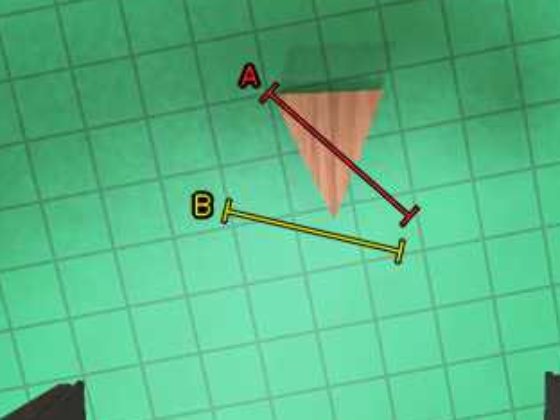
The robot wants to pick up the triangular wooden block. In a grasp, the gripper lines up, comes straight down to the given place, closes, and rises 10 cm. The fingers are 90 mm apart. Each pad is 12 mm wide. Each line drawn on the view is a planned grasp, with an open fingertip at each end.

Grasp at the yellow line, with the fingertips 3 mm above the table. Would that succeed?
No
